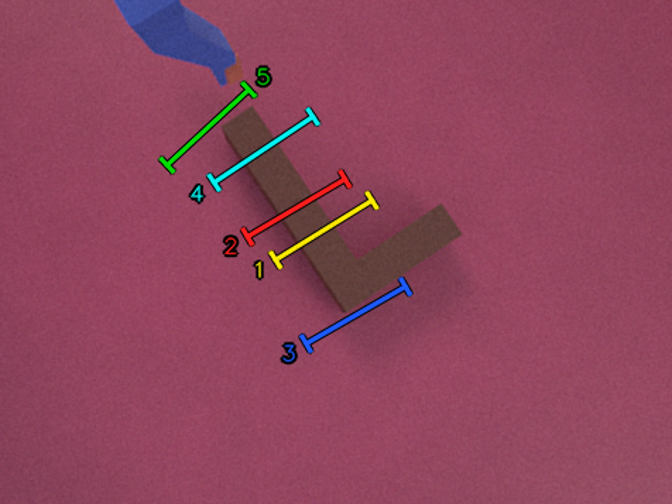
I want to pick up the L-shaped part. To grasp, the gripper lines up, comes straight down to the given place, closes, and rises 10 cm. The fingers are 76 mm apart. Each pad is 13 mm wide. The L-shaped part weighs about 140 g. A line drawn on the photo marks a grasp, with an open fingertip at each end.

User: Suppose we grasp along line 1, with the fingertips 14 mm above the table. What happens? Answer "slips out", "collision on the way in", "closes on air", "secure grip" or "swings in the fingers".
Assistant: secure grip
